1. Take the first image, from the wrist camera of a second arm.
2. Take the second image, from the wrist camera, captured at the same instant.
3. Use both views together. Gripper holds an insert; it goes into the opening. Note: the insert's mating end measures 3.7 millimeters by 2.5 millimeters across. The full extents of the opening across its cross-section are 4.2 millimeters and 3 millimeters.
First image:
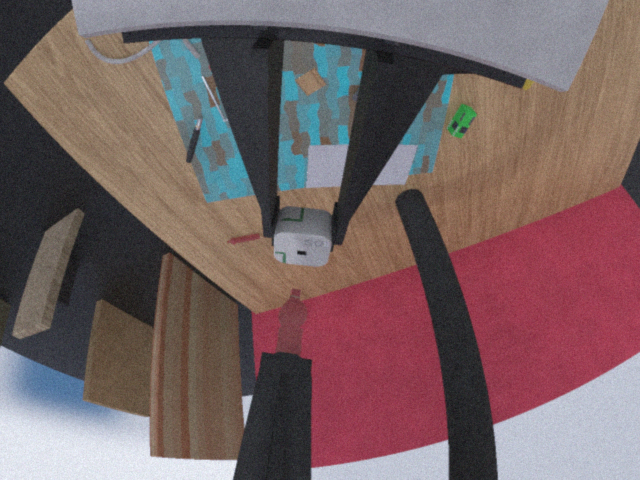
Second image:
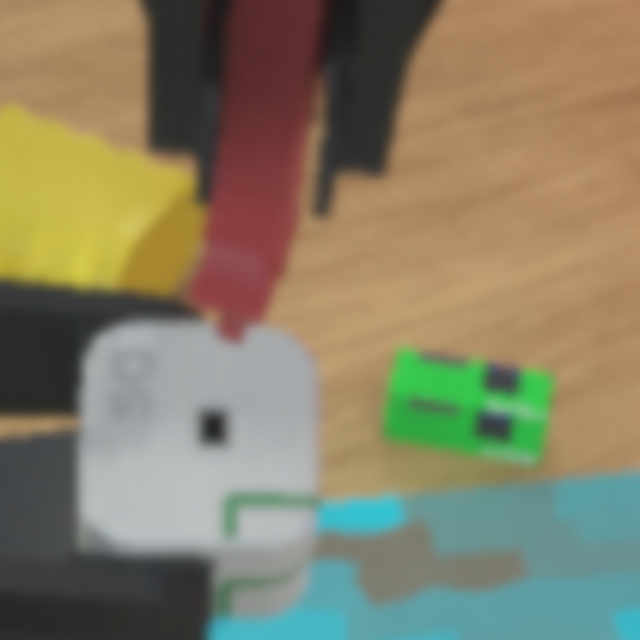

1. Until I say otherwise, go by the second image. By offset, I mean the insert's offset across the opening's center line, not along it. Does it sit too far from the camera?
No.

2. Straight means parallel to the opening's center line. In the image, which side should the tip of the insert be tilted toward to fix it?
Right

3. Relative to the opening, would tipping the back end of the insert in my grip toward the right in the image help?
No

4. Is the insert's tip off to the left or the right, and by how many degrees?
The left, 2°

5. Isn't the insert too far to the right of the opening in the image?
Yes

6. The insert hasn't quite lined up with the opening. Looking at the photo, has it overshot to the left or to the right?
It has overshot to the right.

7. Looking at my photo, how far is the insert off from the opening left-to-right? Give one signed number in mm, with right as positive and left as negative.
+1.2 mm
